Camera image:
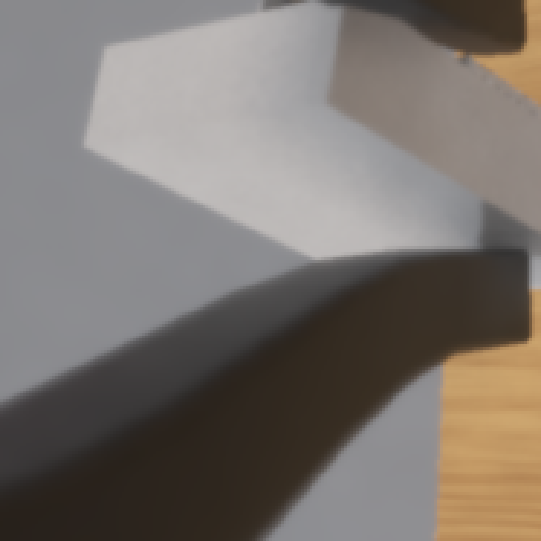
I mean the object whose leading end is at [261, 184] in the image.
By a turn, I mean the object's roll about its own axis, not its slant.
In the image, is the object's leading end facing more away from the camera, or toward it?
away
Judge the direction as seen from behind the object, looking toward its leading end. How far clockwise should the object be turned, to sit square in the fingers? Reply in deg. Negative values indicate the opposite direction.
-19
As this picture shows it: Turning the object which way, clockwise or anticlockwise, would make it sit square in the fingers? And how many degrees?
anticlockwise, 19°
